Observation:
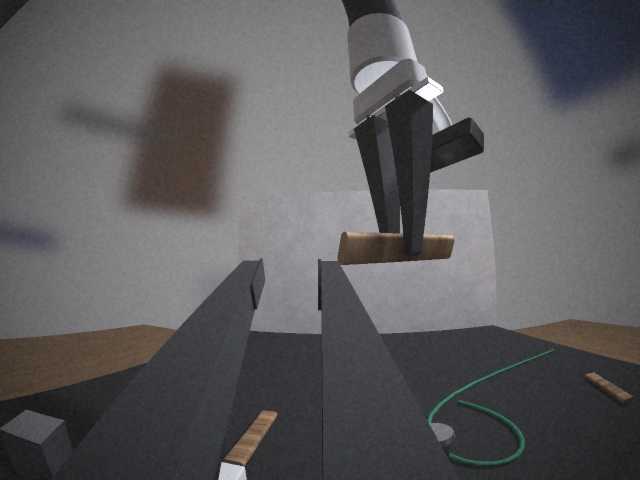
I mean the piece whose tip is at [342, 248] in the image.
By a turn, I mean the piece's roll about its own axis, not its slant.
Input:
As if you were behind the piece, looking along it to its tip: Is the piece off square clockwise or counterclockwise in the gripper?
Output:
counterclockwise
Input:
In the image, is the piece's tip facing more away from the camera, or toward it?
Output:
toward
